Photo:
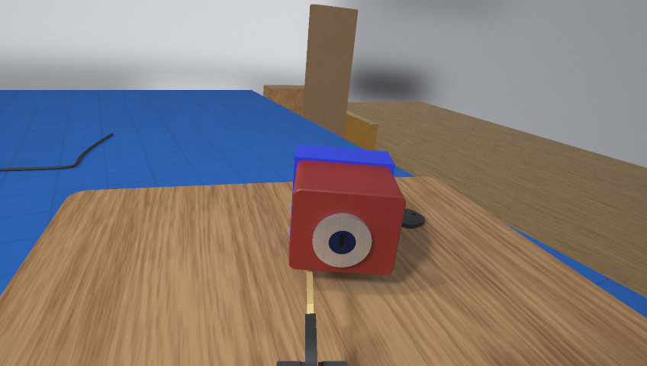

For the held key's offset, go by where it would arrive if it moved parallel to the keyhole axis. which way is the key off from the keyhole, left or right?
left
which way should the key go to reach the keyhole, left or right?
right
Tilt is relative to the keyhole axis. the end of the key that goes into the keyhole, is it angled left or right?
left
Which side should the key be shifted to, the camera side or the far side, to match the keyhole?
The far side, 2 mm.
